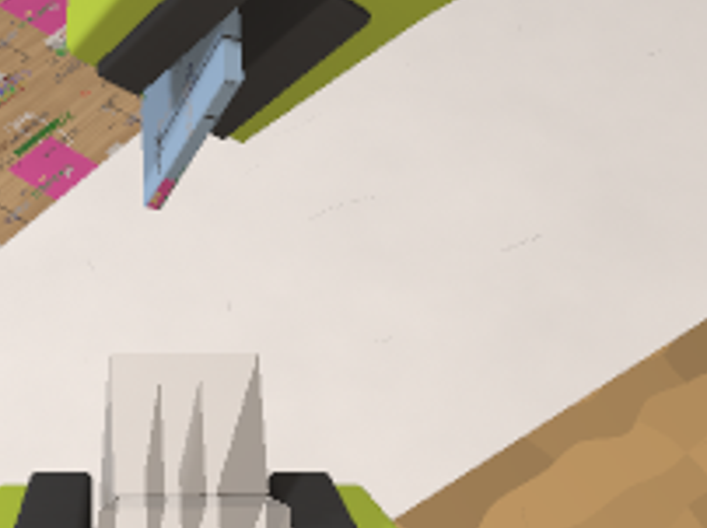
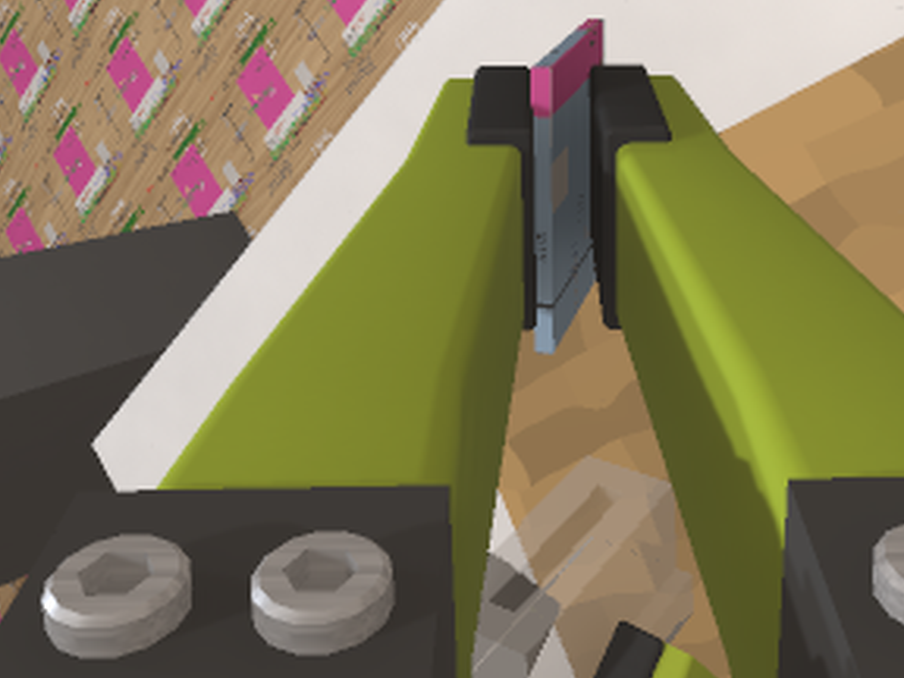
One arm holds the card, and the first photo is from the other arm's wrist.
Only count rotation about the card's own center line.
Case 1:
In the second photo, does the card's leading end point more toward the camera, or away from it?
Away
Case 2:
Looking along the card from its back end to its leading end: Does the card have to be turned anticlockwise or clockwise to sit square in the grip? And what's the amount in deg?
Anticlockwise, 17 degrees
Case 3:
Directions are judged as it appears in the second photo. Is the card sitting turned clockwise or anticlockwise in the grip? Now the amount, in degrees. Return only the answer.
Clockwise, 17 degrees
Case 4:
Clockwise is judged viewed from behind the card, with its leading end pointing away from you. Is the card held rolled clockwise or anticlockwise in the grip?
Clockwise
